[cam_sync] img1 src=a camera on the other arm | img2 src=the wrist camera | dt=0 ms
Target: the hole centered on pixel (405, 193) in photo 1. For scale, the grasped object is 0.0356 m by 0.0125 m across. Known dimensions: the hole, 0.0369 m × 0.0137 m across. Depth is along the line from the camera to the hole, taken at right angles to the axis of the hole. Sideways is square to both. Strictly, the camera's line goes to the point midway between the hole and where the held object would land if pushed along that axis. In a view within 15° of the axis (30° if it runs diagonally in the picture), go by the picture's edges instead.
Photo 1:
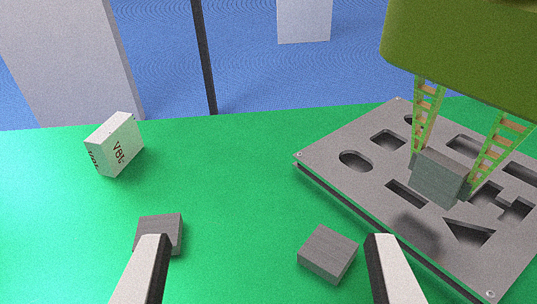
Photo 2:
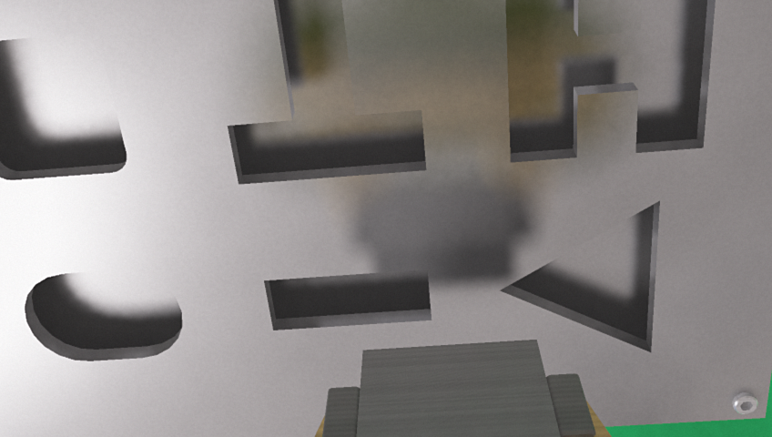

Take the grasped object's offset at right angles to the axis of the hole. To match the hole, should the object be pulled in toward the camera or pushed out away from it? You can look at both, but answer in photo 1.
Pushed out
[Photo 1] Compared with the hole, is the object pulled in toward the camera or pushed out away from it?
Pulled in
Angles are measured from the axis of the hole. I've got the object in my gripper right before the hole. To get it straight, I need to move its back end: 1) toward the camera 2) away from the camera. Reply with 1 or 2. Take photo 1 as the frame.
1
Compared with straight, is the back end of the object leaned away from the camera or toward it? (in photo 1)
Away from the camera
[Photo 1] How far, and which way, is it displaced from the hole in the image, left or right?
18.5 mm right
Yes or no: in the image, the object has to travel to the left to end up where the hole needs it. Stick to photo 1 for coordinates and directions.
Yes
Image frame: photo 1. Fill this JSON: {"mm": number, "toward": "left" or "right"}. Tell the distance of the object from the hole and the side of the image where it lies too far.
{"mm": 18.5, "toward": "right"}
